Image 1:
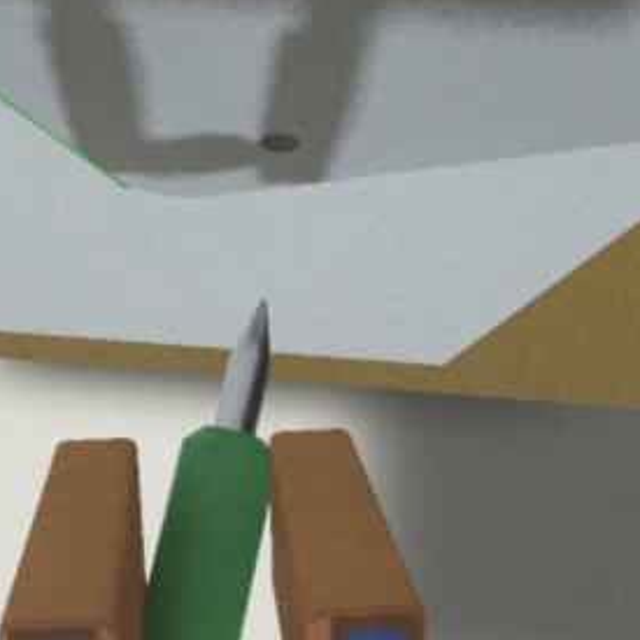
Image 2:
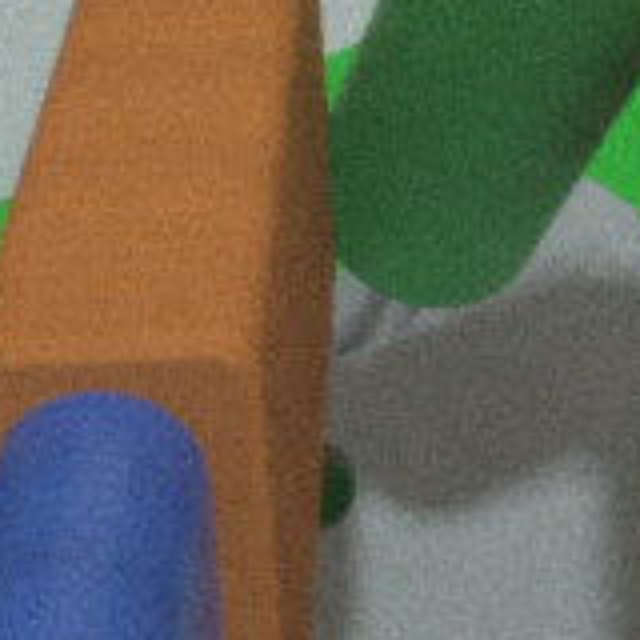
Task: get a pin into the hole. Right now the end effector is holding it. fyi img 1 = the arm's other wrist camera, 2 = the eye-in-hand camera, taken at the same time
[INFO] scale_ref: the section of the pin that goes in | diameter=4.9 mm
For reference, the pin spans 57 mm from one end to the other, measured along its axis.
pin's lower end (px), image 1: [264, 300]
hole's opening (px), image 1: [279, 143]
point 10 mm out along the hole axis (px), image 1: [275, 217]
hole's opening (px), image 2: [312, 484]
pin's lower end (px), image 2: [344, 346]
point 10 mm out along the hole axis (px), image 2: [319, 421]
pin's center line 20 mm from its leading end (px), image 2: [437, 169]
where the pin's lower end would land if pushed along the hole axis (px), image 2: [326, 484]
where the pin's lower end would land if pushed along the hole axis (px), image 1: [272, 142]
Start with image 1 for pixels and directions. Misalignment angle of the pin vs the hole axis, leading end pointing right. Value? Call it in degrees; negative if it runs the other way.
+9.3
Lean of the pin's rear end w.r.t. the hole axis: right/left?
left
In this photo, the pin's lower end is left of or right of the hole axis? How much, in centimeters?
0.08 cm left
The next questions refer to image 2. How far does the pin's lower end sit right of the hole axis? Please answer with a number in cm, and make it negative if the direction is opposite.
+0.08
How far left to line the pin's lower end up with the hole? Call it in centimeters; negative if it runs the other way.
+0.08
